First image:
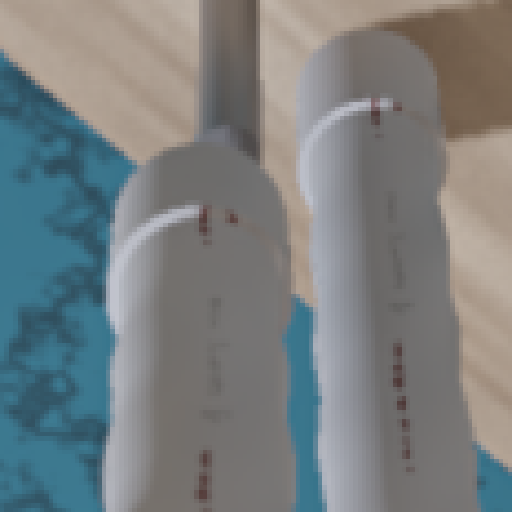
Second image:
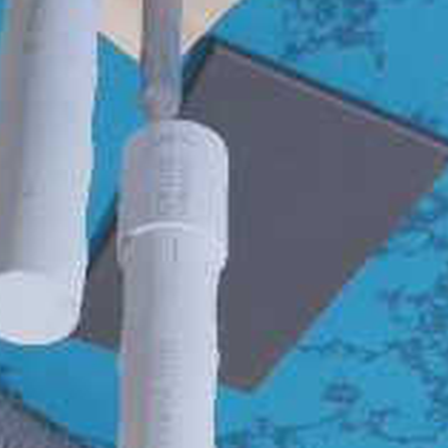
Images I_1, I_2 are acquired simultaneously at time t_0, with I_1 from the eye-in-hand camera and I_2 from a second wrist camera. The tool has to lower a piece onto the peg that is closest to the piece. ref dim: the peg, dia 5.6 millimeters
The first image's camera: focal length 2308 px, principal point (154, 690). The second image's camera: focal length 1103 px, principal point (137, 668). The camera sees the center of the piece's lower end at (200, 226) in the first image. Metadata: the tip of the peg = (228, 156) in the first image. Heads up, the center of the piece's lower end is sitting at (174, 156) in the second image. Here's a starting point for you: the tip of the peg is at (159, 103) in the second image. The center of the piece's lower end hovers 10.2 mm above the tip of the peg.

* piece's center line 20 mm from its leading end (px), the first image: (200, 326)
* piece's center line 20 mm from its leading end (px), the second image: (170, 295)
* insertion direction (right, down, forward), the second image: [0.03, -0.92, 0.40]
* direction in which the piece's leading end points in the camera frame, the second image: [0.03, -0.97, 0.24]
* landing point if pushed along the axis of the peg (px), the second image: (175, 99)
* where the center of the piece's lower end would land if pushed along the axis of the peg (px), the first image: (202, 163)
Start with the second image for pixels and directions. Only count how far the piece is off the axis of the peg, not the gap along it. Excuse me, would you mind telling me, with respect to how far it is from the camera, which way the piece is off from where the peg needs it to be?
Too near the camera
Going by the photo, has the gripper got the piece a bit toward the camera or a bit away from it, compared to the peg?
A bit toward the camera, 0.6 mm.
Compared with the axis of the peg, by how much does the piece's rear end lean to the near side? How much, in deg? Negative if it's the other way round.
-10
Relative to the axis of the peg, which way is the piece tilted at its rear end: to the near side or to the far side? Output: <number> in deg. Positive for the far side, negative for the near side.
10
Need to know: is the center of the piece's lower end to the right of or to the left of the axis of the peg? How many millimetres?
right, 2.1 mm
